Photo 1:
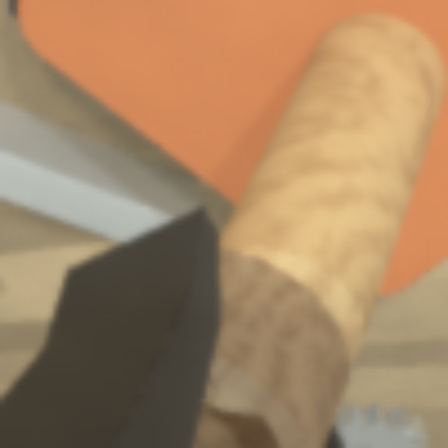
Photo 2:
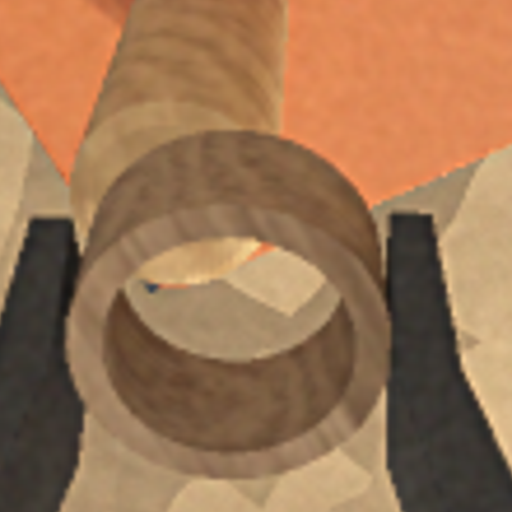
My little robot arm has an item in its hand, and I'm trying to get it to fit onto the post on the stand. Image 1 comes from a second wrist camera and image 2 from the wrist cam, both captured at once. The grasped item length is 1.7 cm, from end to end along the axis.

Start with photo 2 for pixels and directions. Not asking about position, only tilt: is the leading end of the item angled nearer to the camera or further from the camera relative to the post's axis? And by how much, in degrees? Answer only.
Further, 0.4°
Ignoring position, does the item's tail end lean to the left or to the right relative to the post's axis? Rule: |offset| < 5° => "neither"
neither
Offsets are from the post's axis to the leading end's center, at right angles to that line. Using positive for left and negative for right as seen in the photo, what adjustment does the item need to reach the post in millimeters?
+8 mm
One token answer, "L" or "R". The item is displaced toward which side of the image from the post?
R
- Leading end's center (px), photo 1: (228, 343)
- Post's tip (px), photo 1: (274, 327)
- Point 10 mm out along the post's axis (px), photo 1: (252, 381)
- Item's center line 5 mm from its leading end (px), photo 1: (215, 371)
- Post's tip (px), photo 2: (169, 204)
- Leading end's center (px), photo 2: (233, 263)
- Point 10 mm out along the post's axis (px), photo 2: (160, 248)
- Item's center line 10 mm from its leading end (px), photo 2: (230, 314)
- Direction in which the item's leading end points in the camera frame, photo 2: [0.05, -0.55, 0.83]
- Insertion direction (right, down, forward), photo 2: [0.09, -0.55, 0.83]
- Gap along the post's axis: 11 mm
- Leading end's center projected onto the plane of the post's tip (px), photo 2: (239, 212)
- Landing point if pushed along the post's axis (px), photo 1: (256, 282)
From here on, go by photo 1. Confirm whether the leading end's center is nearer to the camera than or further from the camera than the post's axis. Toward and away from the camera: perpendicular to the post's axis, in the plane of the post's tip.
Nearer
